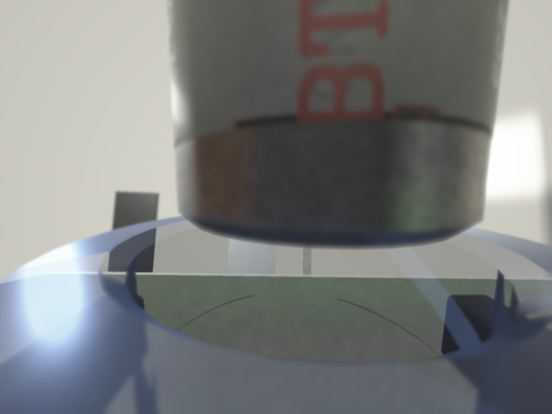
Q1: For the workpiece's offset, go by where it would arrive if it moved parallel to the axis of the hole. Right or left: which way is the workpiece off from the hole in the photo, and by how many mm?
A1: Right, 2.1 mm
